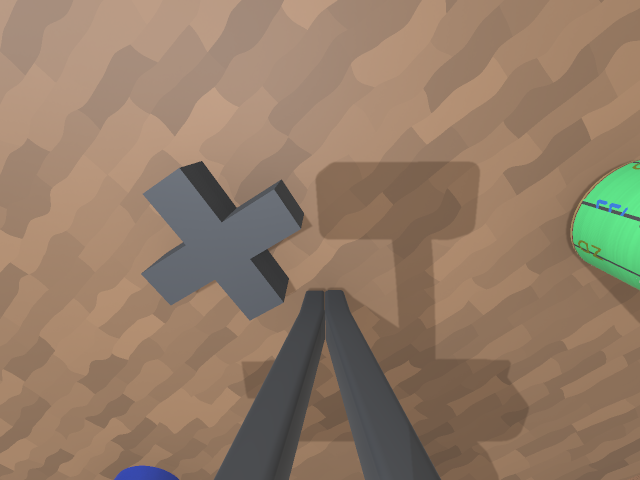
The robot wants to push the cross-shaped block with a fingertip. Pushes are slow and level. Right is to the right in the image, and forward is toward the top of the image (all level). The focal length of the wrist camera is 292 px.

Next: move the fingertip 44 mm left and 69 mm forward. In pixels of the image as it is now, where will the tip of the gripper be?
(224, 169)

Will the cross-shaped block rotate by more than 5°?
Yes.

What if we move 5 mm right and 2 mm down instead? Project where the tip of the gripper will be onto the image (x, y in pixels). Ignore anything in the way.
(333, 303)

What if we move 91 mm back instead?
(324, 426)

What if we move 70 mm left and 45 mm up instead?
(140, 373)

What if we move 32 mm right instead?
(386, 305)
